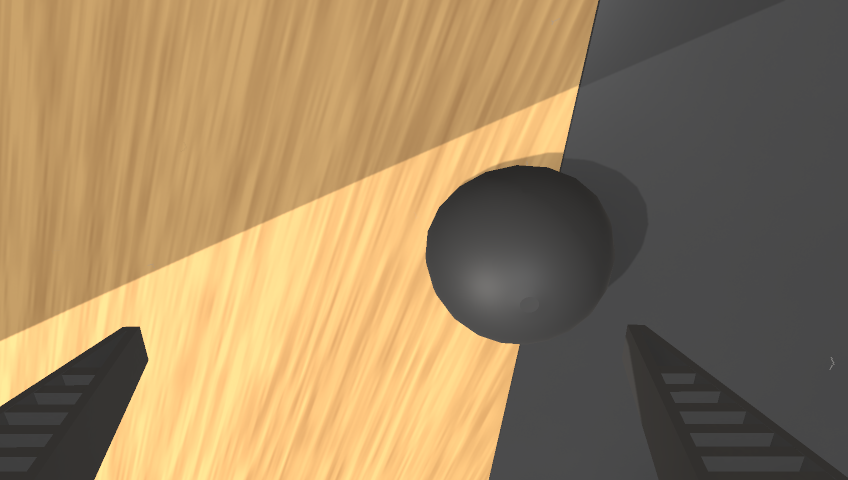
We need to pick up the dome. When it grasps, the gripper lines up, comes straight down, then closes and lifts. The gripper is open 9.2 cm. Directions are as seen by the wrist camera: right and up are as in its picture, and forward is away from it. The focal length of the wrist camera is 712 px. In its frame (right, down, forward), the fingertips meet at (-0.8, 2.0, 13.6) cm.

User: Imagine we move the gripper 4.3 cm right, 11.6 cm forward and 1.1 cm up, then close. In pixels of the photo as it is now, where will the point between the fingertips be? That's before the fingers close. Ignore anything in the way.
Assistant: (523, 264)

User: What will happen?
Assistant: It's held firmly, and lifts cleanly.
